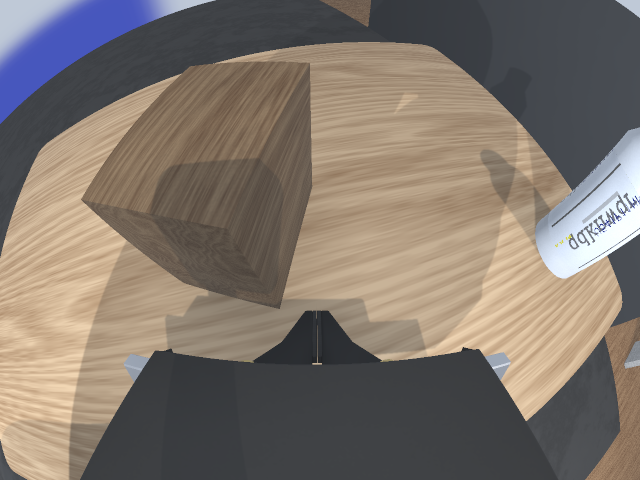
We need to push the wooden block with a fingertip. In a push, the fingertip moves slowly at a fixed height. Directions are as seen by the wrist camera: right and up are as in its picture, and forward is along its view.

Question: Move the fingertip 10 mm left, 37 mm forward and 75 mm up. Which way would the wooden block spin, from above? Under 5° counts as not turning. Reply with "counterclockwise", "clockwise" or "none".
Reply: counterclockwise

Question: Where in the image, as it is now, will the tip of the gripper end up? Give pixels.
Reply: (301, 168)

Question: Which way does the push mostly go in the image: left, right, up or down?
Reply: up

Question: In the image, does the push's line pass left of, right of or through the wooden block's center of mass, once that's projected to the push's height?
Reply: Right of it
